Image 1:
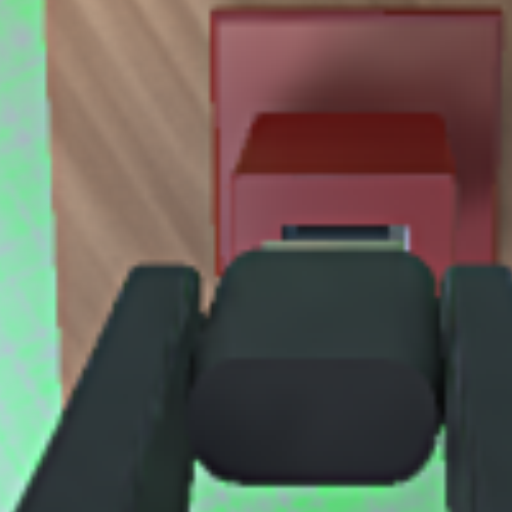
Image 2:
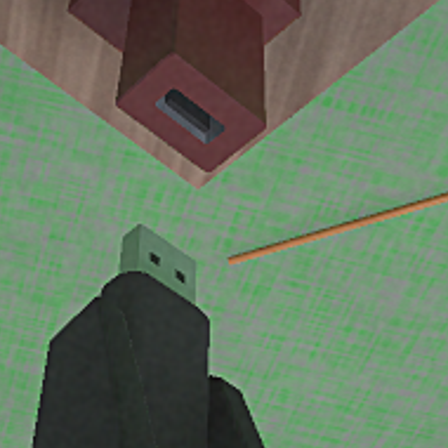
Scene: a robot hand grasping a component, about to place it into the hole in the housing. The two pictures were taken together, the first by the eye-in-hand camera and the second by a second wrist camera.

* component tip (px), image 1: (333, 264)
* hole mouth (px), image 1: (343, 249)
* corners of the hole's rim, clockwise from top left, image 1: (280, 224), (406, 224), (405, 274), (280, 274)
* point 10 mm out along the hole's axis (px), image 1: (341, 274)
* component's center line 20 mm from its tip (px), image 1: (324, 333)
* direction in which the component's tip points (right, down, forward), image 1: [0.02, -0.26, 0.97]
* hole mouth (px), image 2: (190, 116)
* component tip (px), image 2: (159, 249)
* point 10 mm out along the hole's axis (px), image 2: (188, 152)
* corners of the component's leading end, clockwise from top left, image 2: (121, 236), (140, 221), (197, 261), (178, 275)
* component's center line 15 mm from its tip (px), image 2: (154, 321)
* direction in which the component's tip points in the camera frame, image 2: [0.08, -0.56, 0.82]
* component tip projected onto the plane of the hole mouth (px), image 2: (169, 136)
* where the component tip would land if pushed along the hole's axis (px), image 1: (340, 192)
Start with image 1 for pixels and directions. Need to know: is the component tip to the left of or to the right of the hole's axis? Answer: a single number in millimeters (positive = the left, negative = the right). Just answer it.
0.3
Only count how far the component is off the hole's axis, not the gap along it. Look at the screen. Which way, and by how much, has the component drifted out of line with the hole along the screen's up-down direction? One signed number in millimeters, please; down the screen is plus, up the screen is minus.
-5.9 mm
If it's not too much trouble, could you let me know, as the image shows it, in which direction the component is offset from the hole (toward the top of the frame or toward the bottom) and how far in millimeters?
Toward the top of the frame, 5.9 mm
